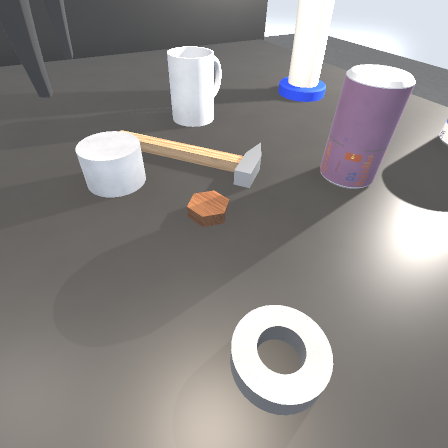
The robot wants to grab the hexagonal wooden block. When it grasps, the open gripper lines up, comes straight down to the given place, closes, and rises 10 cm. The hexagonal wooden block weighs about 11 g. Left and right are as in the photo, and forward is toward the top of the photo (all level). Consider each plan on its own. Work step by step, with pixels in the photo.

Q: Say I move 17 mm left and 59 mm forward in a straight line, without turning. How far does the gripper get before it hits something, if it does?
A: Path of the gripper's tip: (59, 74) to (68, 51)
Height above the table: 144 mm to 144 mm
Nothing is in the way.
Answer: All the way

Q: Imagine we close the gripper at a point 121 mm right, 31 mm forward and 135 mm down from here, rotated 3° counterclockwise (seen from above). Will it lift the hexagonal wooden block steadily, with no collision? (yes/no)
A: Open fingertips: (220, 184) and (239, 228)
Their height above the table: 8 mm
Way in: clear.
The fingers overlap it by 6 mm from their tips.
They only catch its edge, so the first finger pushes it aside.
Answer: no

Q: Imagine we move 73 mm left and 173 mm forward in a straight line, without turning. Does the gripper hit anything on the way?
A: Path of the gripper's tip: (59, 74) to (56, 23)
Height above the table: 144 mm to 144 mm
Nothing is in the way.
Answer: No.
